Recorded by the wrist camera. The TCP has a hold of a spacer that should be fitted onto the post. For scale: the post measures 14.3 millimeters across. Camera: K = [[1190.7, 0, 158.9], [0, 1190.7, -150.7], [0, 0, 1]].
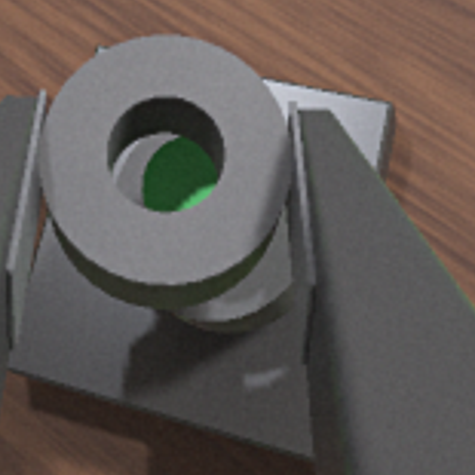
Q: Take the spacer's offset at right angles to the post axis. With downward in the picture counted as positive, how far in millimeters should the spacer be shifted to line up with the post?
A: -1.3 mm
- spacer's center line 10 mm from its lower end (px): (165, 164)
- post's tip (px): (189, 184)
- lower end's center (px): (164, 186)
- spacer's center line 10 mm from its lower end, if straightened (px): (147, 169)
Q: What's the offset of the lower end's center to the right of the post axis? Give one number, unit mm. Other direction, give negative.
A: -2.6
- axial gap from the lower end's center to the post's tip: 5.0 mm
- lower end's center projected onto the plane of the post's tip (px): (172, 194)
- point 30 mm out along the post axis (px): (138, 128)
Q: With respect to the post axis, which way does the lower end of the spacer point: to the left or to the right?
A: left
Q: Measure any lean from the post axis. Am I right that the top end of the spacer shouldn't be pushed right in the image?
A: Yes
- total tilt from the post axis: 14°
